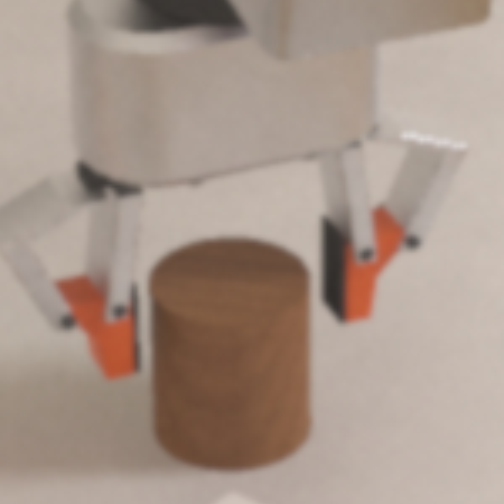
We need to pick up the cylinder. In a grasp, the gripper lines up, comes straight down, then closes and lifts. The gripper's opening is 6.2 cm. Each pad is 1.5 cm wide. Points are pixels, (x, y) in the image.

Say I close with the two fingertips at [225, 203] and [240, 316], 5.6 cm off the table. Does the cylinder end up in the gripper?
No.
